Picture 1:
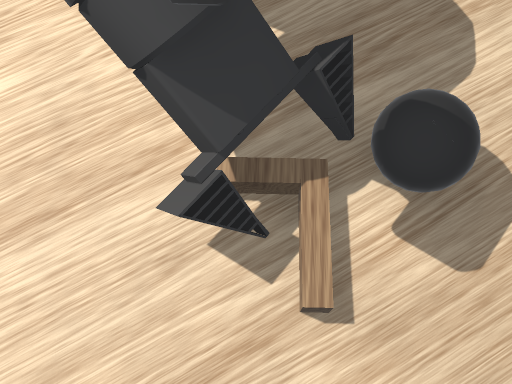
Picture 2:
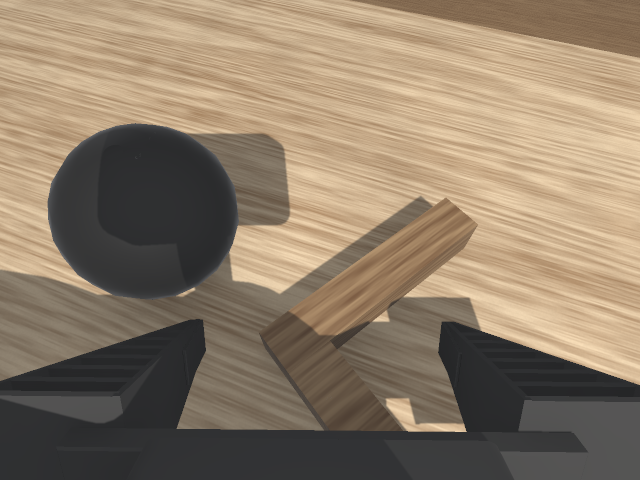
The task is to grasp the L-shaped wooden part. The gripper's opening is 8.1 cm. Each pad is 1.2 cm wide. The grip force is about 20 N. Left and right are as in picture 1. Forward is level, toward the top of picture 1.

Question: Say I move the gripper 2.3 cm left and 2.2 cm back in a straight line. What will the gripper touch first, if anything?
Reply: The L-shaped wooden part
